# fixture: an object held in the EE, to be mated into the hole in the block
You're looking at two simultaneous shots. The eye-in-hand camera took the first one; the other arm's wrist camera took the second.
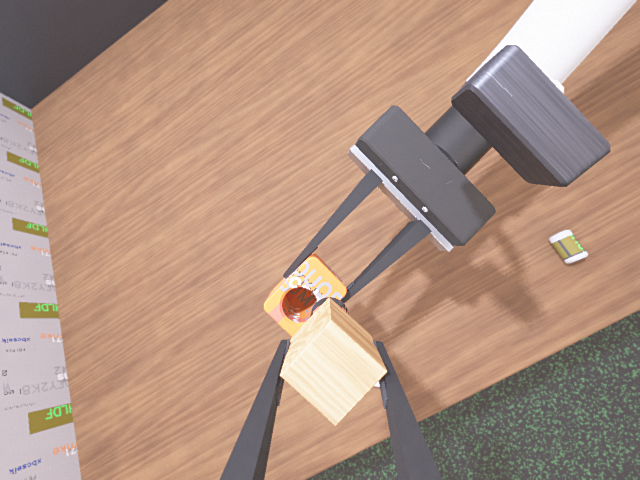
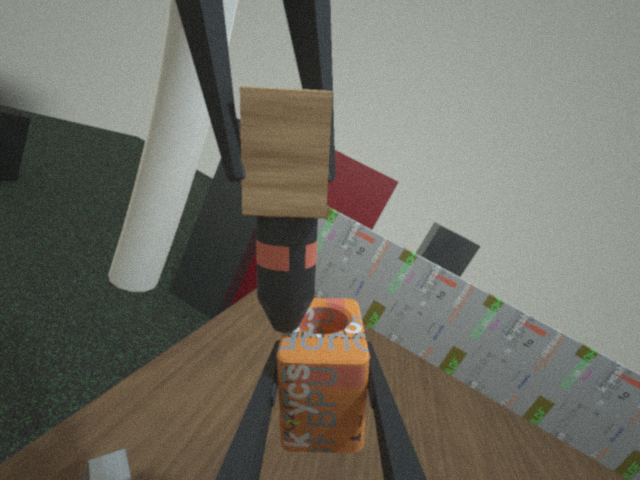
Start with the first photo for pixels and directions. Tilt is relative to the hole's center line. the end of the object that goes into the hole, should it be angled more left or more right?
left
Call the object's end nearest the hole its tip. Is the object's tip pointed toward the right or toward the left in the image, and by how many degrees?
Toward the right, 3°
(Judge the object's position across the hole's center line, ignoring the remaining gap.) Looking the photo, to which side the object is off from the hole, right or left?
Right
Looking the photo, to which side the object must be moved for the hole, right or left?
Left
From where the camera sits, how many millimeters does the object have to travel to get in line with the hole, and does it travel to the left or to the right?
22.8 mm, to the left
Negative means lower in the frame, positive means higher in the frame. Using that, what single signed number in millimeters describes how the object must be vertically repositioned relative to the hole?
+2.8 mm
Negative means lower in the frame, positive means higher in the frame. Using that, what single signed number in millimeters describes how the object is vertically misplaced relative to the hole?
-2.8 mm
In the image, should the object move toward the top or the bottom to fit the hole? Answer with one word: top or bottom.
top
